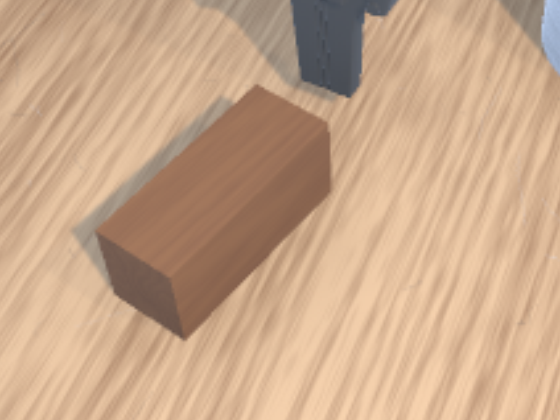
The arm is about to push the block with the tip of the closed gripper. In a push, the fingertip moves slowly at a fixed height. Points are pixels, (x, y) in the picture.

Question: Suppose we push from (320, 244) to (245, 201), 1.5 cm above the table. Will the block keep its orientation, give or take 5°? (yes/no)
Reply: no
